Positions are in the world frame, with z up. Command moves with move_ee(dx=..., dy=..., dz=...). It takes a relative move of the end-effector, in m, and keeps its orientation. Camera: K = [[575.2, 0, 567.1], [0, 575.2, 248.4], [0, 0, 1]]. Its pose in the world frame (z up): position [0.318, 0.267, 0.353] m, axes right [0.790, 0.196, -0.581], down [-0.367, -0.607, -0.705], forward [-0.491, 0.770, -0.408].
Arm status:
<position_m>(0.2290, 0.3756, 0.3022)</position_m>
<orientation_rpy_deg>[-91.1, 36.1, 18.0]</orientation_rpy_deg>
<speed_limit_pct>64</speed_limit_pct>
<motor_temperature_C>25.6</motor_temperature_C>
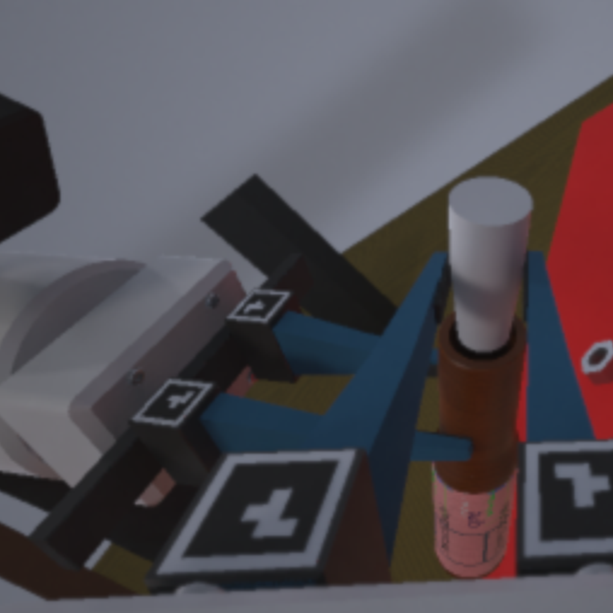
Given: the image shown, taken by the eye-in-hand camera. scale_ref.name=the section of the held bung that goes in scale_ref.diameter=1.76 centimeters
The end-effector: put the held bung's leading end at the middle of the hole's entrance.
move_ee(dx=-0.0006, dy=-0.0003, dz=-0.0004)
